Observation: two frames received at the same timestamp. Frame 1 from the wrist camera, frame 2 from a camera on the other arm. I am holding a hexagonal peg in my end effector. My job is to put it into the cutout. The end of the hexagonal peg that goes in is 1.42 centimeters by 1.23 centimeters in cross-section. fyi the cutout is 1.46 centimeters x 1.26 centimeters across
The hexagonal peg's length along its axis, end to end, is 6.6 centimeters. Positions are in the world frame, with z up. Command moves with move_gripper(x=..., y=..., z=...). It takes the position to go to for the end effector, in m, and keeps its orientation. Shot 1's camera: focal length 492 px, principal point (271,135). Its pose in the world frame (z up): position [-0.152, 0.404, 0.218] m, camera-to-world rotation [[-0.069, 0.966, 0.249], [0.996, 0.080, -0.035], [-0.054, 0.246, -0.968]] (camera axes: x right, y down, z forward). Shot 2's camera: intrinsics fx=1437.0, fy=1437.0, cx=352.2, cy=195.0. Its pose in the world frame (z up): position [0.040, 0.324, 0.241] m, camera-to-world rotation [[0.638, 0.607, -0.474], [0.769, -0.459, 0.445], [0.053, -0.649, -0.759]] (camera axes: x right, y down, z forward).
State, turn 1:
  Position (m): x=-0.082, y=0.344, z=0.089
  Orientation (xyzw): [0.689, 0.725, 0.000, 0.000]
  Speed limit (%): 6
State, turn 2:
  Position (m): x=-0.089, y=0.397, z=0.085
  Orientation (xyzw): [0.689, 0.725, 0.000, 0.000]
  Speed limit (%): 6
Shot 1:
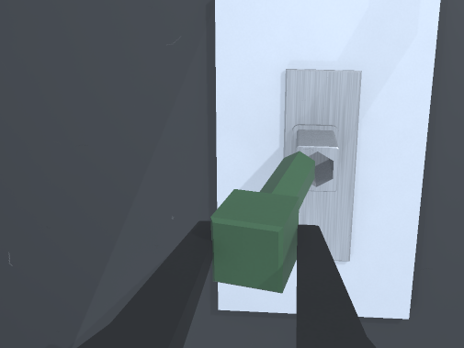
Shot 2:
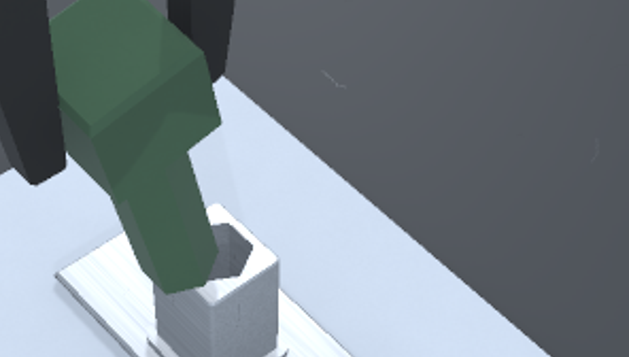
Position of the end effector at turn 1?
x=-0.082, y=0.344, z=0.089
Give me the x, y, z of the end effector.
x=-0.089, y=0.397, z=0.085
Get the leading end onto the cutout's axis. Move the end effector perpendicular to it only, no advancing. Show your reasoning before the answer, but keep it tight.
Now at x=-0.089, y=0.397, z=0.085
Move by x=0.001, y=0.007, z=0.000
x: -0.089 + 0.001 = -0.088
y: 0.397 + 0.007 = 0.404
z: 0.085 + 0.000 = 0.085
Answer: move_gripper(x=-0.088, y=0.404, z=0.085)
